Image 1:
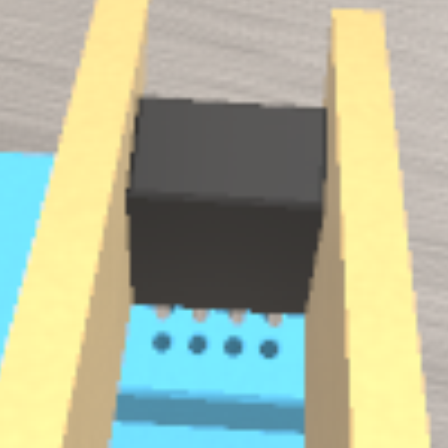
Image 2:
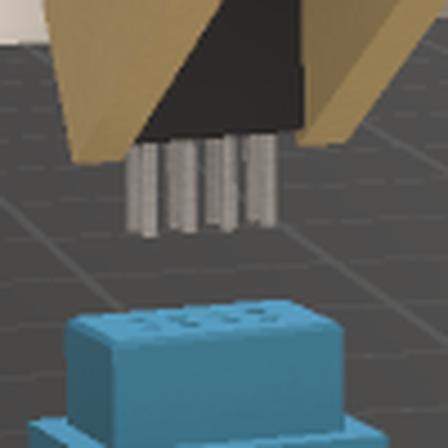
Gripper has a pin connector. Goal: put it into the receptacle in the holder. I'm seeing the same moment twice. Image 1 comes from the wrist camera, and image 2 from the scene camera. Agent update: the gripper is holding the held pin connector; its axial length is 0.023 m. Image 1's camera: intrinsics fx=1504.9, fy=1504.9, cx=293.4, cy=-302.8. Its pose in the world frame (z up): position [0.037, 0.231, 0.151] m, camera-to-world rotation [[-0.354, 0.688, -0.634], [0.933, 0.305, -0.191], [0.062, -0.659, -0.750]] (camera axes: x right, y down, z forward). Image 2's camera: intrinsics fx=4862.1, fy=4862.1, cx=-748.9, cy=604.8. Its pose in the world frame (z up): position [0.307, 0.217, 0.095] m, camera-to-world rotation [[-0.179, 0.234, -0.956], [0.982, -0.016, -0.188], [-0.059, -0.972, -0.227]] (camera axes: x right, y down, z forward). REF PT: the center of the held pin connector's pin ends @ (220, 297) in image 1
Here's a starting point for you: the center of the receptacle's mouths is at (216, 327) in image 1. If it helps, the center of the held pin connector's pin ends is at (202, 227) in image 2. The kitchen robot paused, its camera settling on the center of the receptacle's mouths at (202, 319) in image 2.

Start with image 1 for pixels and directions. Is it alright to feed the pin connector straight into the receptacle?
Yes. It's lined up and straight, so push it straight in.
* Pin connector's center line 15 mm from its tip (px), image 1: (225, 209)
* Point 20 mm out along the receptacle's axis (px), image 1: (224, 215)
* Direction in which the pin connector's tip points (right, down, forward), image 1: [-0.06, 0.66, 0.75]
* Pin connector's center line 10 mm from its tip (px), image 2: (199, 67)
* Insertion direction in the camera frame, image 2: [0.06, 0.97, 0.23]
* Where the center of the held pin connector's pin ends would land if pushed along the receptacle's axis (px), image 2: (203, 319)
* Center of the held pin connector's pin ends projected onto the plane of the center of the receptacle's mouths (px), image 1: (218, 326)
